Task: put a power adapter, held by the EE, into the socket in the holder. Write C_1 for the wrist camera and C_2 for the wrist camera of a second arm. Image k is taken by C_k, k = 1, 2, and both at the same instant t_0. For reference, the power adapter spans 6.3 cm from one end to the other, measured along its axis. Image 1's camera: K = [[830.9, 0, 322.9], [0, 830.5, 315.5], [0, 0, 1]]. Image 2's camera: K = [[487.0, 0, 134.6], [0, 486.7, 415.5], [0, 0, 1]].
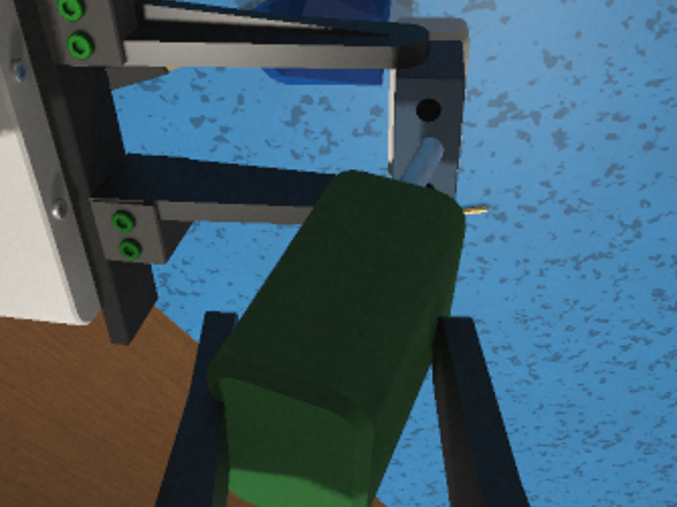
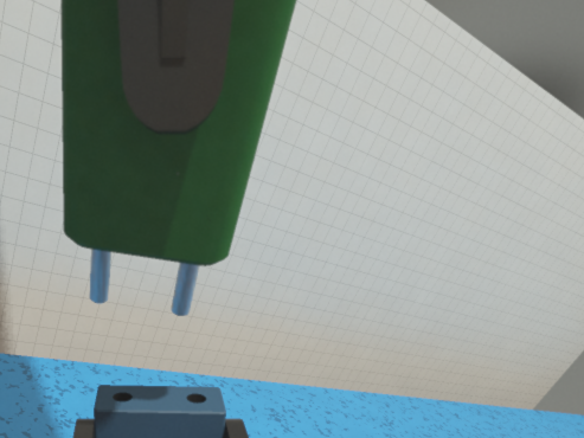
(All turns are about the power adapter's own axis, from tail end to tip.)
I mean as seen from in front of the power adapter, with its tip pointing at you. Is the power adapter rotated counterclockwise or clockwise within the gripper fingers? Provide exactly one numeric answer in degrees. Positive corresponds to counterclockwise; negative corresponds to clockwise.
-1
